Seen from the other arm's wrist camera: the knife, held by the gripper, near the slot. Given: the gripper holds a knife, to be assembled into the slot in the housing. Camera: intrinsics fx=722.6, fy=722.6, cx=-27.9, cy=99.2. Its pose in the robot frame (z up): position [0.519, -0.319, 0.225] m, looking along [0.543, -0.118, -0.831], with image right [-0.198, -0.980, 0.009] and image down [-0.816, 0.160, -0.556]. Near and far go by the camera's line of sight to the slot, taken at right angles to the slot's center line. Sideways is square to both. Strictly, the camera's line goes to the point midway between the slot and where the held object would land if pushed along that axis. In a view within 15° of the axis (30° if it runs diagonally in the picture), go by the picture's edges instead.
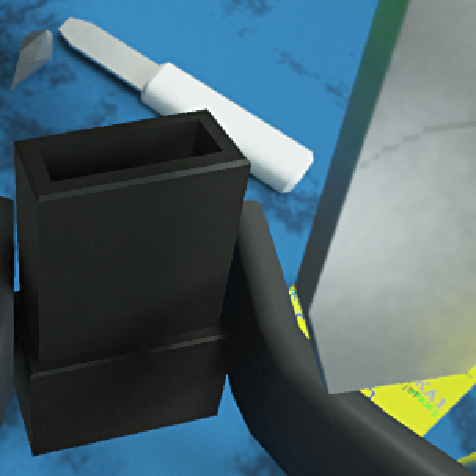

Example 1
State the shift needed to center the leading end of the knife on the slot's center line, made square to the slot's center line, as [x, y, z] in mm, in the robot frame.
[31.9, 1.2, -12.5]

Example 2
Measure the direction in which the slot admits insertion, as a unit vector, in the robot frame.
[-0.37, 0.00, -0.93]

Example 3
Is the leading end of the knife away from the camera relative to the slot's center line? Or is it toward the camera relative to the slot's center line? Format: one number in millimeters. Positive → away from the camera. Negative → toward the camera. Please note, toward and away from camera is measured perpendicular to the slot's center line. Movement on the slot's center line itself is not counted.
-28.0

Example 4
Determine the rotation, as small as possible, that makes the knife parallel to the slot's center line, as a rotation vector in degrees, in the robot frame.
[0, 1, 0]

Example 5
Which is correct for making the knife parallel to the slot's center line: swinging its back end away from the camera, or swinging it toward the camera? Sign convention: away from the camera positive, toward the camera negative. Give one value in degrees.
1

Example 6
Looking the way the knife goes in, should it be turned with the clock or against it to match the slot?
Against it

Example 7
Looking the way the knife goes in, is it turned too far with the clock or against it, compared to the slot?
With it

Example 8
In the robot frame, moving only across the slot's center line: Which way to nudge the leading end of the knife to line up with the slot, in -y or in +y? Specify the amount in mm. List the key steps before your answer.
Move right ≈ -19.9 mm, along [-0.51, -0.83, 0.20]
Move away from the camera ≈ 28.0 mm, along [0.78, -0.55, -0.31]
y: -19.9 × -0.83 + 28.0 × -0.55 = 1.1 mm
Answer: +y, 1.1 mm

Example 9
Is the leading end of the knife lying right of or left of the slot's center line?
right

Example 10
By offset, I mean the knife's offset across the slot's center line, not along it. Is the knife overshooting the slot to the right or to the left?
right
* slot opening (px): (128, 149)
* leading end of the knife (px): (393, 377)
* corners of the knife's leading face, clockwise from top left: (322, 382), (456, 361), (465, 373), (329, 394)
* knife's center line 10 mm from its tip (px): (453, 250)
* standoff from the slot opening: 11.0 mm
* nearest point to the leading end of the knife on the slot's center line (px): (135, 56)
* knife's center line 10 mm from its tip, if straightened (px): (452, 248)
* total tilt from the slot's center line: 1°
